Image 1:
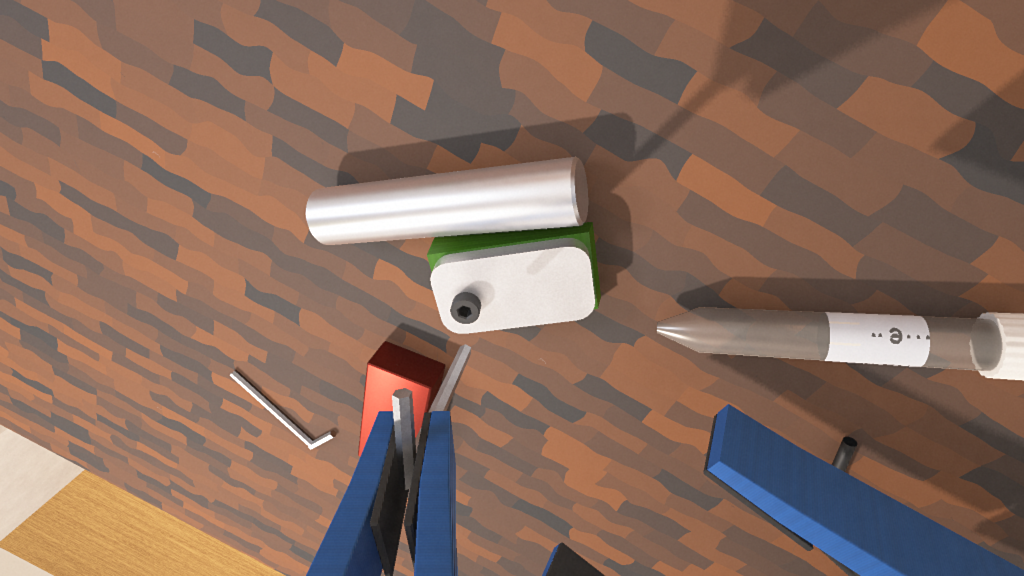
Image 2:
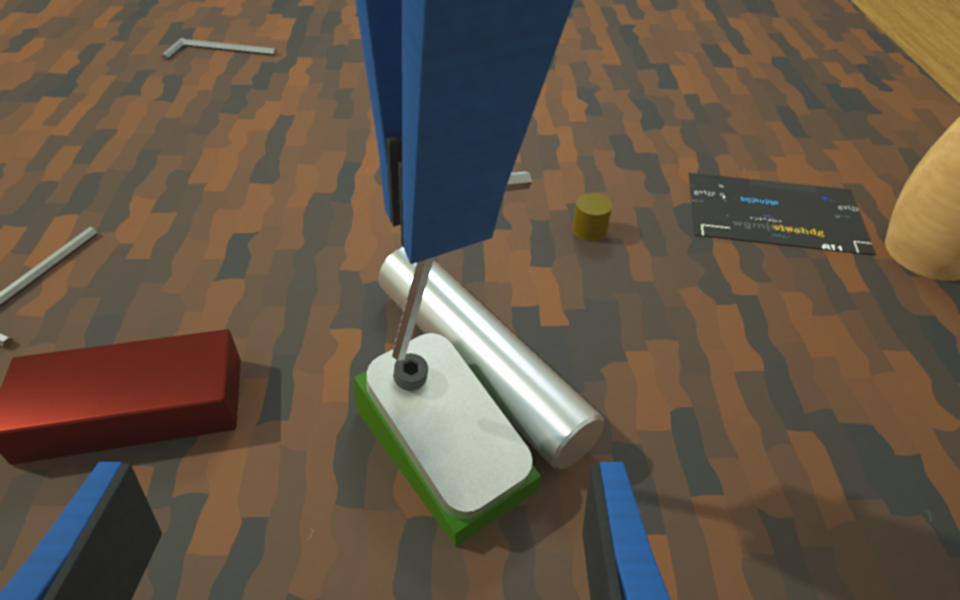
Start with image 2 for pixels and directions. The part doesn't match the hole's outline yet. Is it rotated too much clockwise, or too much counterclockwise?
It's rotated too much clockwise.
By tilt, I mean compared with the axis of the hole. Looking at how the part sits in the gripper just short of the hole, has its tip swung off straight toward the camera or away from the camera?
Its tip has swung 8° toward the camera.
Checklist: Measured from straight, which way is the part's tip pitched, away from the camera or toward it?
The tip is pitched 8° toward the camera.
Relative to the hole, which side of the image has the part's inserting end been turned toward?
Left
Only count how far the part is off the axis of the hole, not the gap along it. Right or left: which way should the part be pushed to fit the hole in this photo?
It should be pushed to the right.
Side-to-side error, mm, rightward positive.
-4.5 mm
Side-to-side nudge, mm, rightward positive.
4.5 mm
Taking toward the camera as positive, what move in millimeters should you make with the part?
-4.7 mm
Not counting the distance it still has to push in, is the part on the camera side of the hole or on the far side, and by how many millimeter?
On the camera side, 4.7 mm.
